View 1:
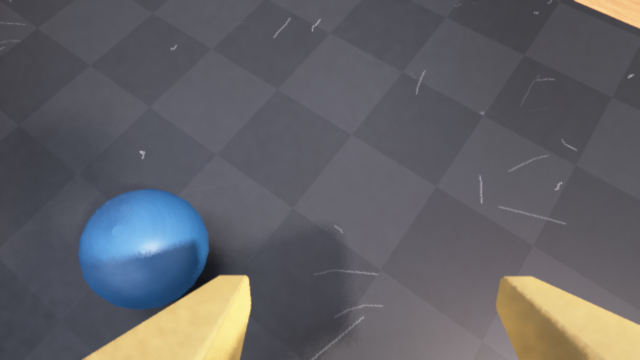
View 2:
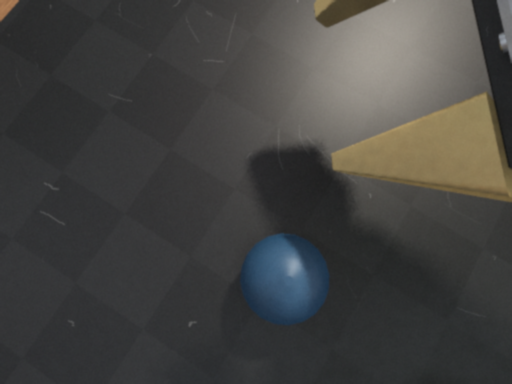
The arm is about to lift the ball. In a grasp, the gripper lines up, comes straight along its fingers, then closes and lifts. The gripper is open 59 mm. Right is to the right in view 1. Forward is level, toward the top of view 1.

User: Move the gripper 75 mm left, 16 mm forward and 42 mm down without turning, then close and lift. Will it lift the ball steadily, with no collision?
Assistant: Yes

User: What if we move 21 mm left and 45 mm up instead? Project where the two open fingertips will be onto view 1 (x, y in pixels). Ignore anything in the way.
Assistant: [33, 243] and [475, 244]

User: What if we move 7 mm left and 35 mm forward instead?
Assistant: [235, 160] and [449, 159]
